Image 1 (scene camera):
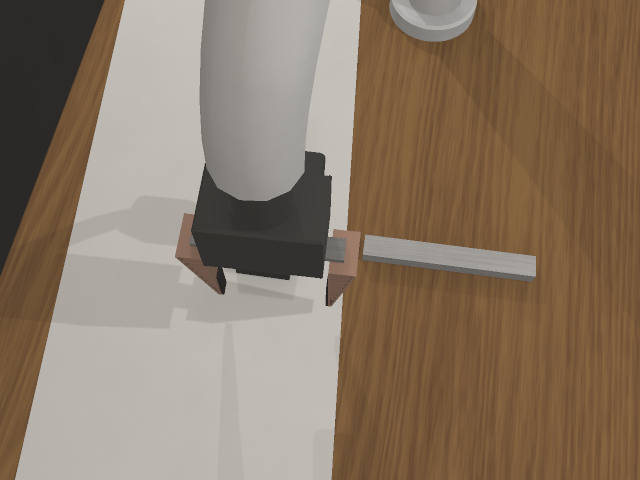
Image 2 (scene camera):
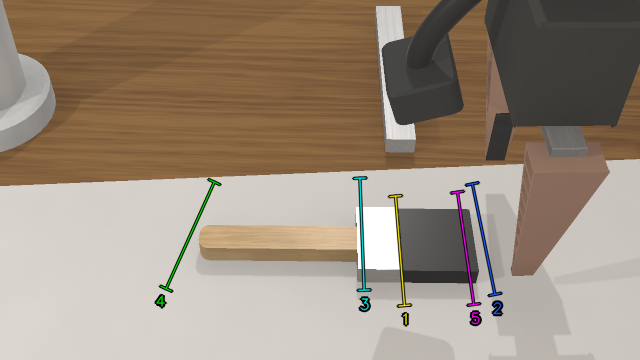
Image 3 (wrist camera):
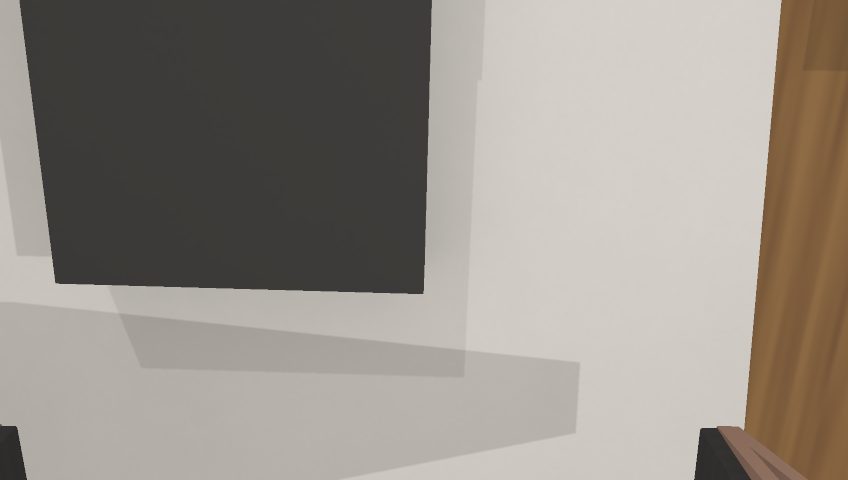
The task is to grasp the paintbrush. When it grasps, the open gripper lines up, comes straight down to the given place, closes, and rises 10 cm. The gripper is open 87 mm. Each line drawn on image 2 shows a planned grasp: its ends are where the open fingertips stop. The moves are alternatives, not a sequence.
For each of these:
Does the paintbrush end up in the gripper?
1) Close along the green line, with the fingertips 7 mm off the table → No.
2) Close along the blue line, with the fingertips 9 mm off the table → No.
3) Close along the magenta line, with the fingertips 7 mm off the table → Yes.
